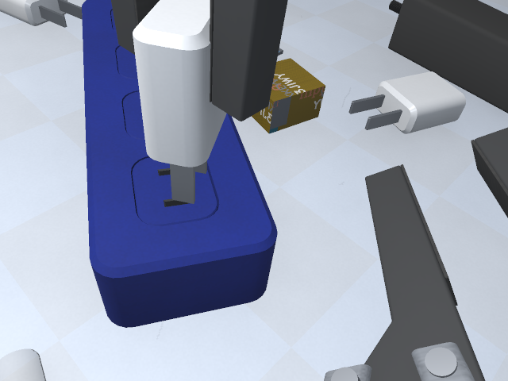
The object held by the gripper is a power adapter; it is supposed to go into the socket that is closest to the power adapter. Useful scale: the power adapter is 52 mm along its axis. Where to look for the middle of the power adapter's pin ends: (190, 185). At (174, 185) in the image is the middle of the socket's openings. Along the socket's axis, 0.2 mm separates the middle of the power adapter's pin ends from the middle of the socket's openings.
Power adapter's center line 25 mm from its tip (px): (188, 115)
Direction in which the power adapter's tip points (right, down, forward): [-0.09, 0.70, 0.71]
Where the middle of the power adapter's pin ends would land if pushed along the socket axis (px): (190, 185)
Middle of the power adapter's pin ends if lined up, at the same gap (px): (174, 185)
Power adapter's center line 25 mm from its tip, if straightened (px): (188, 115)
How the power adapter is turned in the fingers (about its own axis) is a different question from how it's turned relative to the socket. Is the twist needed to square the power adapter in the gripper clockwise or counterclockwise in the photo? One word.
clockwise
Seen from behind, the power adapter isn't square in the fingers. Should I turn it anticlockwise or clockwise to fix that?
clockwise
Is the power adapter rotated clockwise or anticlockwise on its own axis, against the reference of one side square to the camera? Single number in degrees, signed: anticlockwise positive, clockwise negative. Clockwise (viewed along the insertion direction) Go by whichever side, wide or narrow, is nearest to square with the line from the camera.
-18
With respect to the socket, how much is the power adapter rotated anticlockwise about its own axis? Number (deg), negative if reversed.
-27
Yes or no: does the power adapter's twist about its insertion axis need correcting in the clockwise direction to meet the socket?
No
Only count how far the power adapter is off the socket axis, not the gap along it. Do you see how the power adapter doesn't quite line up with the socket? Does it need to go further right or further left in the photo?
It needs to go further left.
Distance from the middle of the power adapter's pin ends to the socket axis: 0.005 m
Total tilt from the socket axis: 0°
